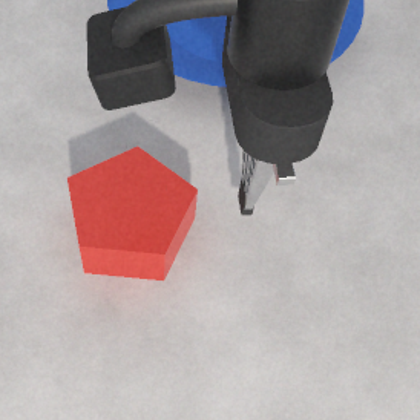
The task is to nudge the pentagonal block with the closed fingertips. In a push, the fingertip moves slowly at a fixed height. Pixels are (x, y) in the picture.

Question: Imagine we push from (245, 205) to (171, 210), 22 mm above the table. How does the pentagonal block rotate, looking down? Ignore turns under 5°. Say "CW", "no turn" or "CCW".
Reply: no turn
